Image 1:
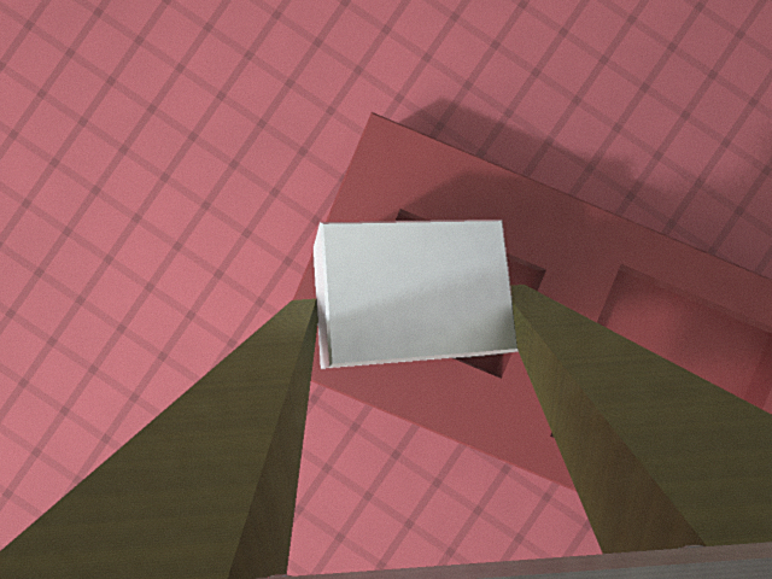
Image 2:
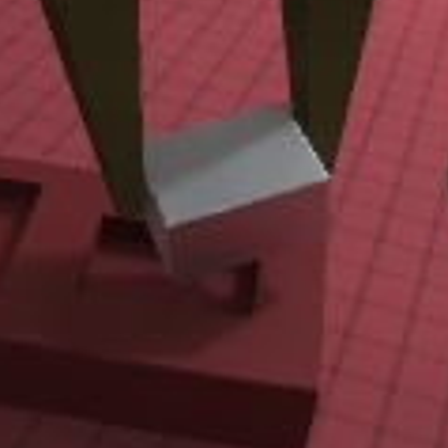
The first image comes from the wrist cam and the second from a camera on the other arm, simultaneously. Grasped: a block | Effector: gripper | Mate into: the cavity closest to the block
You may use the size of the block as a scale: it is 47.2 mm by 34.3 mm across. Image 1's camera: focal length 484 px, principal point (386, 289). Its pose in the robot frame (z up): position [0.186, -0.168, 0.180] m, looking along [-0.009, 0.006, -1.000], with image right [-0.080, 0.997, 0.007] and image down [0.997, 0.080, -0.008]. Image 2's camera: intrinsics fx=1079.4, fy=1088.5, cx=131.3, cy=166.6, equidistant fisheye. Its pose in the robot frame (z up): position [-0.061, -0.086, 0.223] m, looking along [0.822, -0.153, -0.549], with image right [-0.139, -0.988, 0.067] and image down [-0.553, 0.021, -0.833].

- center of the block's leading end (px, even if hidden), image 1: (397, 303)
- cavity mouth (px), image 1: (450, 293)
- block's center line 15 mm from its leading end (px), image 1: (410, 295)
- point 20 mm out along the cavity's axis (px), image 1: (460, 293)
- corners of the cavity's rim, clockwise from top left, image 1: (400, 208), (546, 269), (501, 378), (354, 317)
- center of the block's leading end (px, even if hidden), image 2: (230, 221)
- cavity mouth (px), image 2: (173, 263)
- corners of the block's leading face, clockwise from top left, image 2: (141, 204), (281, 163), (323, 239), (174, 284)
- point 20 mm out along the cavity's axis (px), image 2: (179, 208)
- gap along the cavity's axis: 11.6 mm
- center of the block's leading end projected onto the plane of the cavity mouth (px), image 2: (226, 252)
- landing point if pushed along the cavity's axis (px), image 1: (396, 302)

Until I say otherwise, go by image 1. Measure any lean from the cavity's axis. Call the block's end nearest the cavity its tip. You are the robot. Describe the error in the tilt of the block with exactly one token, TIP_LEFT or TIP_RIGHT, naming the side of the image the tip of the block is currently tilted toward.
TIP_LEFT

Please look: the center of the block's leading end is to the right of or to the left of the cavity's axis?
left

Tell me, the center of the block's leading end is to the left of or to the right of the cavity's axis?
left

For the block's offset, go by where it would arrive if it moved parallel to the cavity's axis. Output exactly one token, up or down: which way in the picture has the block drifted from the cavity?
down

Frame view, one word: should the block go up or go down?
up

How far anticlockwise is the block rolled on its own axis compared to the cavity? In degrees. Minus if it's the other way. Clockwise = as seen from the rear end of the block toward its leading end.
26.5

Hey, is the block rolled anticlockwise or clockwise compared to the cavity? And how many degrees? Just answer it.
26.5 degrees anticlockwise

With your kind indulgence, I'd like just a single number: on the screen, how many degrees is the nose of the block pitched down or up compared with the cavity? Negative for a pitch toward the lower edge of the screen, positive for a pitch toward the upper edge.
-9.4°
